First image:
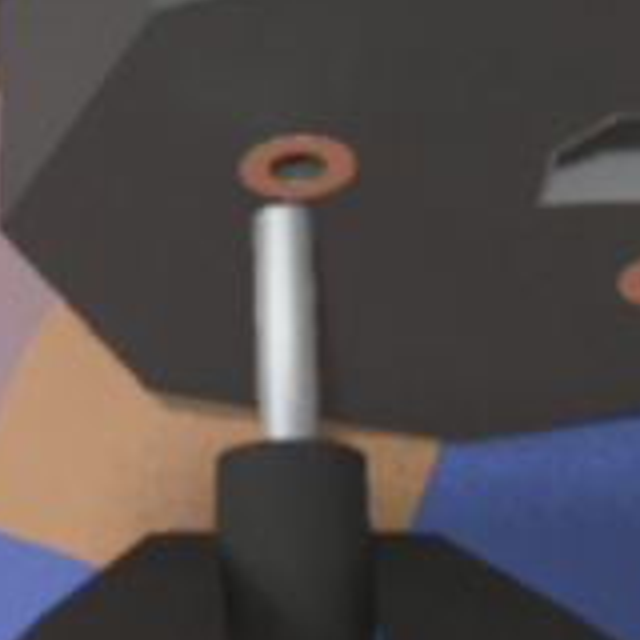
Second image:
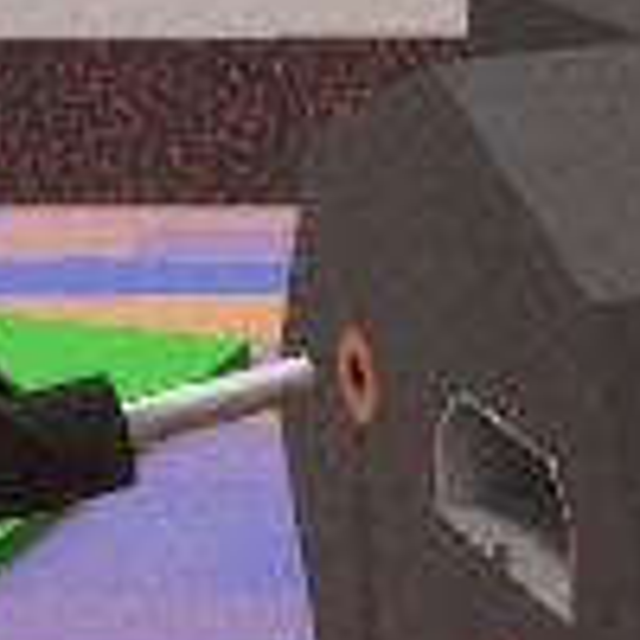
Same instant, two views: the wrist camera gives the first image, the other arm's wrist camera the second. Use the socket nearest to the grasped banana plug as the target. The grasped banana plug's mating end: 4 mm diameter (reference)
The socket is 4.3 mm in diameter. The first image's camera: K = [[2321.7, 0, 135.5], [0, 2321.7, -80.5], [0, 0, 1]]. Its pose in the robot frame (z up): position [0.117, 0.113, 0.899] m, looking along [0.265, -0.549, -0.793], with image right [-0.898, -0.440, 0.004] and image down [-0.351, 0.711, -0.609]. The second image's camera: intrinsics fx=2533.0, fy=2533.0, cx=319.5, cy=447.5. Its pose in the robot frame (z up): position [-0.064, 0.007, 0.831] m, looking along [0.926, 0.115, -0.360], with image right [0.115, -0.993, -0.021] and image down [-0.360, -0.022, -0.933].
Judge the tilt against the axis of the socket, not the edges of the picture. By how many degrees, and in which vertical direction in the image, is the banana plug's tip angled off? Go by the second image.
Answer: 6° up

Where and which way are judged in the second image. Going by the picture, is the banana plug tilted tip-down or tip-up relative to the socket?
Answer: tip-up

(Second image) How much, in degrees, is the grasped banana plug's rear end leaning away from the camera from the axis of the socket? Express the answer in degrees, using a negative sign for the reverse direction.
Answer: 4

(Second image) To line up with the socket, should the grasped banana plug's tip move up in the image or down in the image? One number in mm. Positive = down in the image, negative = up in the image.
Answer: 0.6

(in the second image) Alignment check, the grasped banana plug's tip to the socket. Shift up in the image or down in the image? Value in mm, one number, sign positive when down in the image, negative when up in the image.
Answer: 0.6

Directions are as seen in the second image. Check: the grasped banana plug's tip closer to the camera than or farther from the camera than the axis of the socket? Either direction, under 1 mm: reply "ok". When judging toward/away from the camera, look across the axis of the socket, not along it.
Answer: Farther

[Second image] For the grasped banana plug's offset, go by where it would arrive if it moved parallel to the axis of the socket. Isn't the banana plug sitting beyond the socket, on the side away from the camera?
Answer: Yes
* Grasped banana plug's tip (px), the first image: (282, 210)
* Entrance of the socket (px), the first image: (297, 167)
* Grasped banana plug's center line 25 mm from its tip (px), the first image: (294, 566)
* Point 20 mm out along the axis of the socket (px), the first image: (318, 425)
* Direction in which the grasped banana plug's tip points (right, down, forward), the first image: [0.00, -0.87, 0.50]
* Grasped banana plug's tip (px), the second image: (313, 376)
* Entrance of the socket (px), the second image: (357, 376)
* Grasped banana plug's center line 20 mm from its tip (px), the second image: (95, 435)
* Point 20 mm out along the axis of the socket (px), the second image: (139, 409)
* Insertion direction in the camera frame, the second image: [0.93, -0.15, 0.33]
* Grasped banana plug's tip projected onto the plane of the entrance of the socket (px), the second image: (351, 371)
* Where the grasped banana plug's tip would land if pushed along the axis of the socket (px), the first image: (278, 167)
